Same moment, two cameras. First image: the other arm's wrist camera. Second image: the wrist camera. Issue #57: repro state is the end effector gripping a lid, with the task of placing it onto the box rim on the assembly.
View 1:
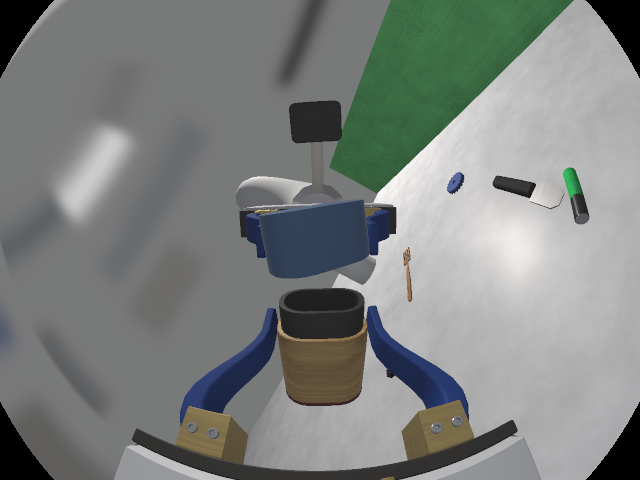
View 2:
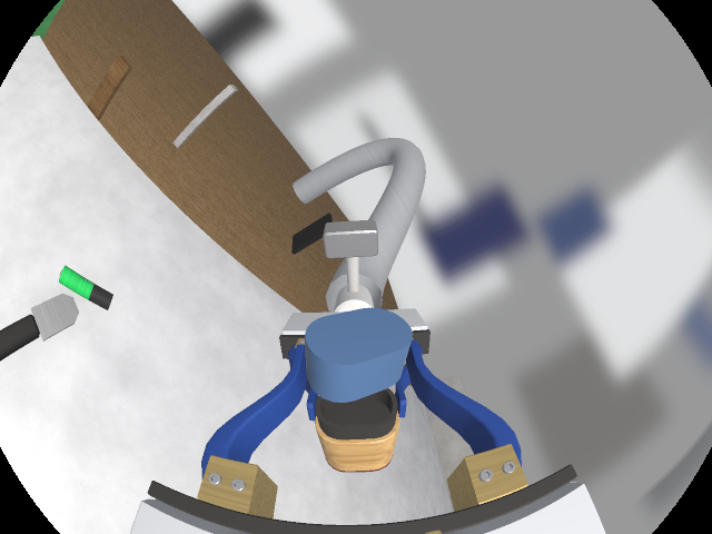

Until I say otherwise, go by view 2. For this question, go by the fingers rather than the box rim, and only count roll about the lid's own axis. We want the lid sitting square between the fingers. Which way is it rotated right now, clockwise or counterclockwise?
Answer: Right now it's rotated counterclockwise, by 26°.

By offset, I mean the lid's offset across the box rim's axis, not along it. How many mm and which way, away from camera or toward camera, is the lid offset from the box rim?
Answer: 5.5 mm away from the camera.

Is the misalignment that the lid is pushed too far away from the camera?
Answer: Yes

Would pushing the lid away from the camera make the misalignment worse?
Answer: Yes

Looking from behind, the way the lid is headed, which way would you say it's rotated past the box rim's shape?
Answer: Counterclockwise.

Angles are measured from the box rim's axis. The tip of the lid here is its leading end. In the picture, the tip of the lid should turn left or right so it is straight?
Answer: right

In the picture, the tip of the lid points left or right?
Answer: left
